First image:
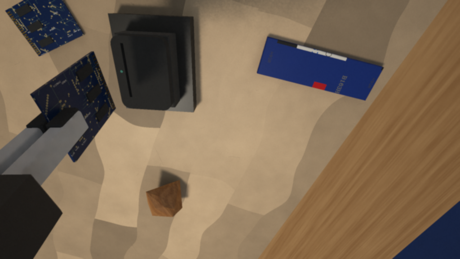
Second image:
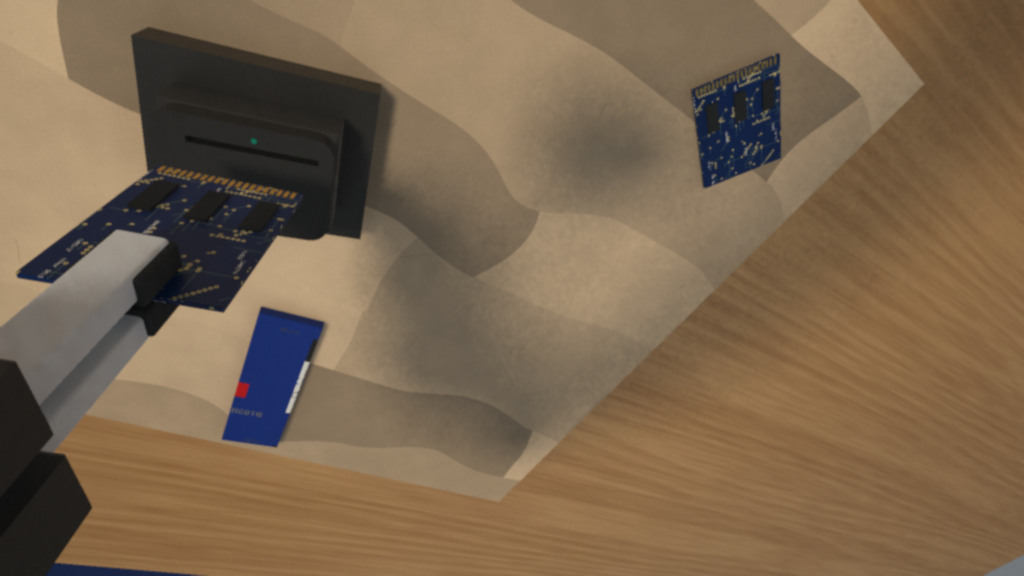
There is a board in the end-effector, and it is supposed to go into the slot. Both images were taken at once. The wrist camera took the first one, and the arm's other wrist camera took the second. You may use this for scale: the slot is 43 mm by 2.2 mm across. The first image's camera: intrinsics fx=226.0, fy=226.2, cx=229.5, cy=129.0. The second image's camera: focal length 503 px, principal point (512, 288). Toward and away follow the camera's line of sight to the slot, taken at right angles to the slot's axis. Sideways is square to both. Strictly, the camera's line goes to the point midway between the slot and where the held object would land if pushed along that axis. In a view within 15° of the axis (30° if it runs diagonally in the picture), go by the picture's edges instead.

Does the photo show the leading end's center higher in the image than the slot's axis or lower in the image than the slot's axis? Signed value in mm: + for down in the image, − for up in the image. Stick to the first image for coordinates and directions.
-0.8
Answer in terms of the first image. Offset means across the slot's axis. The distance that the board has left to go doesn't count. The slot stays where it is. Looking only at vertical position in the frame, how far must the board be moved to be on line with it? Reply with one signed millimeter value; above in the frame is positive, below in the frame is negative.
-0.8 mm
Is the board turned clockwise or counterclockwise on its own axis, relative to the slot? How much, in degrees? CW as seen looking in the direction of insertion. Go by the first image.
counterclockwise, 3°
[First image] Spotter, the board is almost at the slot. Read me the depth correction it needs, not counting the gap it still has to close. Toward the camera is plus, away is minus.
+1.5 mm
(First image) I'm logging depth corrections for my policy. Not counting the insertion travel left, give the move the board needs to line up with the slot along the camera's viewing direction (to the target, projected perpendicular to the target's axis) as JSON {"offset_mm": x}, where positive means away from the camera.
{"offset_mm": -1.5}
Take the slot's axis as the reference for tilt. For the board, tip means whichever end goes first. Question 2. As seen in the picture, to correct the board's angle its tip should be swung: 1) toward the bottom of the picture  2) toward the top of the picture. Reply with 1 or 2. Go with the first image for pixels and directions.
1
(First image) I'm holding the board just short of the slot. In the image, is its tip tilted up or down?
Up
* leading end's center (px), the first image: (104, 82)
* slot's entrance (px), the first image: (126, 71)
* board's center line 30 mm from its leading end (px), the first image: (82, 105)
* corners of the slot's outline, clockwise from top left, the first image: (120, 42), (122, 43), (132, 97), (129, 97)
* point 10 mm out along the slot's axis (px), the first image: (120, 74)
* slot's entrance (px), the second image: (254, 151)
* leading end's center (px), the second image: (232, 181)
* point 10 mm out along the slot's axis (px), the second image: (247, 162)
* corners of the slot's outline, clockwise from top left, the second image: (184, 135), (318, 160), (318, 166), (185, 141)
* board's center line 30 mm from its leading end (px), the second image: (181, 233)
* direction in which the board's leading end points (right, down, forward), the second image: [0.00, -0.61, 0.79]
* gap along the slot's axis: 28.8 mm
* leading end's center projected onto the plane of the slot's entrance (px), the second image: (254, 146)
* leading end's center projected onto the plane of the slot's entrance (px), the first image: (124, 71)
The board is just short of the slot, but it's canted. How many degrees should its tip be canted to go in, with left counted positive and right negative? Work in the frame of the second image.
+7°
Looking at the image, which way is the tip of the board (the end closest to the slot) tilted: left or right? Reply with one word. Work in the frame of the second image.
right
